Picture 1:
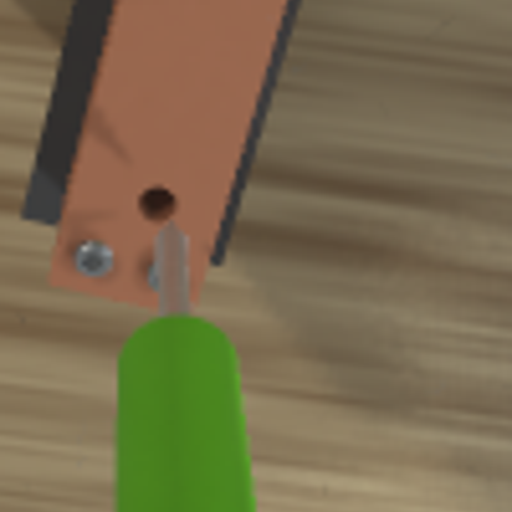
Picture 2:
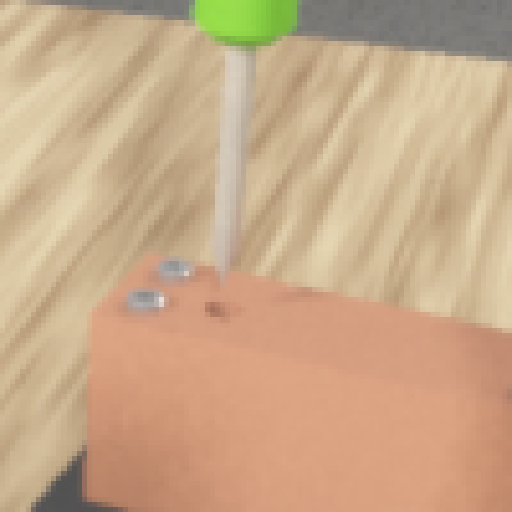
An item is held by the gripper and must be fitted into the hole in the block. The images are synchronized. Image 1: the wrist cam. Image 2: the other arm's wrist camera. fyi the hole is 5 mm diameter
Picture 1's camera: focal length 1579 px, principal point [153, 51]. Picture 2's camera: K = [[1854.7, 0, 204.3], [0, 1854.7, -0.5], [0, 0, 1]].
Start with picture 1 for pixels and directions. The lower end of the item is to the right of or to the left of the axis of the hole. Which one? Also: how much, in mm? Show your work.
Tip at [170, 221], hole at [157, 204]
Gap along the axis ≈ 4.6 mm
Pushed straight in, it lands at [171, 205]
Its miss has a component of 13.6 px to the right
Scale that way ≈ 7.91 px/mm
Offset = 13.6 / 7.91 = 1.7 mm
Answer: Right, 1.7 mm
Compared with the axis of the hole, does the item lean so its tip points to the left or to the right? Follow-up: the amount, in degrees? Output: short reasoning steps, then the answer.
Tip at [170, 221]
50 mm back along its center line: [181, 447]
If it were straight, that would be at [157, 459]
The difference has a component of 23.9 px to the right
At about 10.65 px/mm, that's 23.9 / 10.65 = 2.2 mm
Its back end leans asin(2.2 / 50) = 3° that way, so its tip points to the left
Answer: Left, 3°
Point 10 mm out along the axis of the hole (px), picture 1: [154, 241]
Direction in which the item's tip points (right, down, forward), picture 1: [-0.01, -0.32, 0.95]
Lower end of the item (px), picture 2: [222, 283]
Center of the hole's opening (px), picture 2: [223, 309]
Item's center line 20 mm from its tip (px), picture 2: [234, 138]
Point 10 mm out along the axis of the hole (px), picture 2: [227, 238]
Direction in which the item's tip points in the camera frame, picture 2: [-0.07, 0.93, 0.35]
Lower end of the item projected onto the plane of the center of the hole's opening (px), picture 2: [221, 315]
